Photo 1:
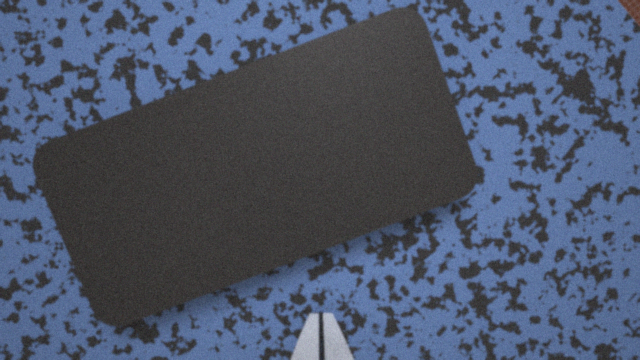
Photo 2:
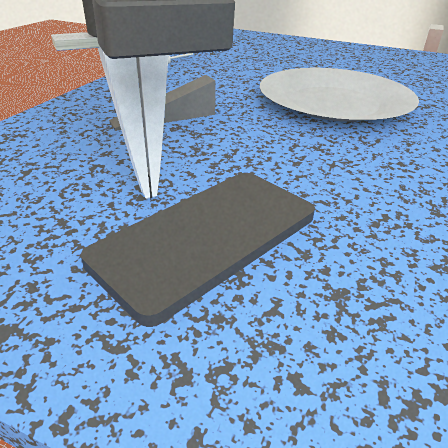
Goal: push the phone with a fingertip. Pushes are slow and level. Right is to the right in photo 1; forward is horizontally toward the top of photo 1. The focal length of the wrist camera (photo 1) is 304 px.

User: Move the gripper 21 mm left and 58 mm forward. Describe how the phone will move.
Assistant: It slides along with almost no turn.

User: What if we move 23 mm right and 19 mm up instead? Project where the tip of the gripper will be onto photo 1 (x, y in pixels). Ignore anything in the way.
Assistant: [387, 352]

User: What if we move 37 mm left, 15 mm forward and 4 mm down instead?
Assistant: [234, 286]
